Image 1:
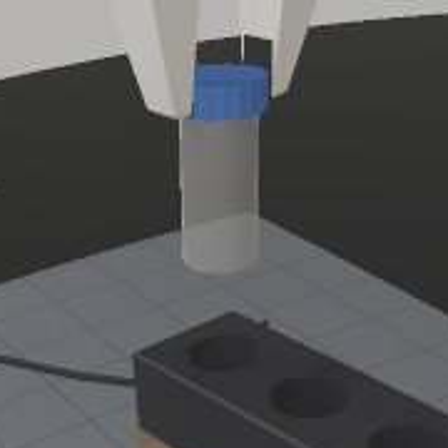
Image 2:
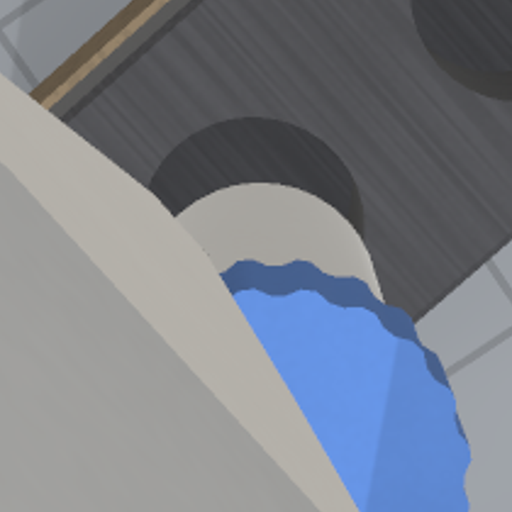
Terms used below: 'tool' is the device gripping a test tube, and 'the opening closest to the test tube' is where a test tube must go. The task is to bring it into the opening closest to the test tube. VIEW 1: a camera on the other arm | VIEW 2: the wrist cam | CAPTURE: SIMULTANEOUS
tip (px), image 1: (220, 260)
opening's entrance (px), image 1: (223, 352)
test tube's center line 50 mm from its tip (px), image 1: (218, 98)
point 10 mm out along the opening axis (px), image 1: (223, 324)
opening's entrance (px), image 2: (252, 228)
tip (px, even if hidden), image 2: (259, 296)
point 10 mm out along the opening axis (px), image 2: (253, 247)
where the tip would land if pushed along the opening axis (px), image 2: (255, 231)
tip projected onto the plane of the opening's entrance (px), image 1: (223, 353)
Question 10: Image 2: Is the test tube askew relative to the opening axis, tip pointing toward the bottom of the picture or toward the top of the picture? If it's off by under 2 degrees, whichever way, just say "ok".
ok
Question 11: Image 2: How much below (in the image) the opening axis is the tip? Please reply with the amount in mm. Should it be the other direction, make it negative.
0.3
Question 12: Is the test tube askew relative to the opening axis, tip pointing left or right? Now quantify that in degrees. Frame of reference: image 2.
0 degrees
